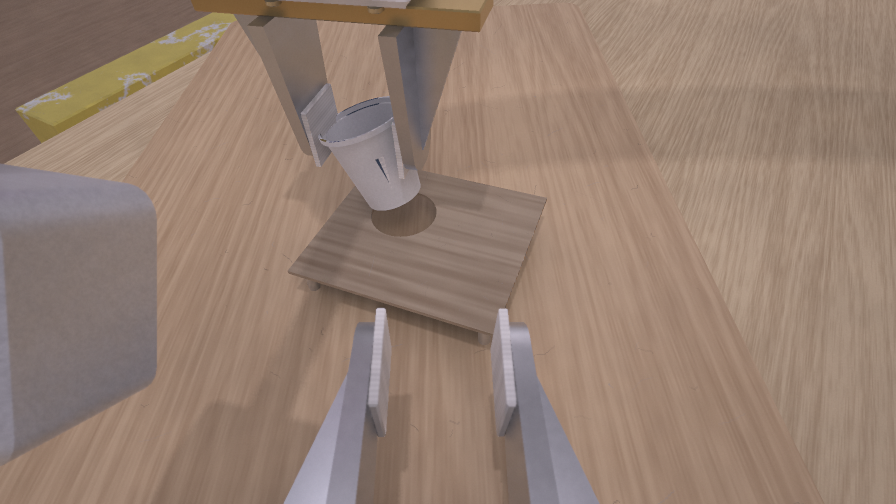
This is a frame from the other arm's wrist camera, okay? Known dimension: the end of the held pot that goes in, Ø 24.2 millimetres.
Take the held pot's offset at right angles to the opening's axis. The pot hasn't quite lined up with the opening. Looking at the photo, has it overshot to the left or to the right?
It has overshot to the left.
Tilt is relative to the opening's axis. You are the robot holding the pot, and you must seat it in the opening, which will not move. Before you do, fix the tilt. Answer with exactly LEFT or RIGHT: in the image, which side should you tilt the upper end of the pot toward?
RIGHT
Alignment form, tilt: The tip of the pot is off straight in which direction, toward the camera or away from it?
The tip is off straight by 11° toward the camera.
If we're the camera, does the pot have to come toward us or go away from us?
toward us
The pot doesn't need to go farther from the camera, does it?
No, it doesn't.
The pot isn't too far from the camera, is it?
Yes, it is.
